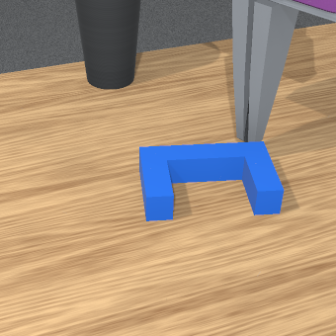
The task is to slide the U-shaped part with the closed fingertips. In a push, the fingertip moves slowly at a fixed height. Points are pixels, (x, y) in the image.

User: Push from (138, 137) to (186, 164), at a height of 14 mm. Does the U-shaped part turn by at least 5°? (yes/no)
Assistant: yes
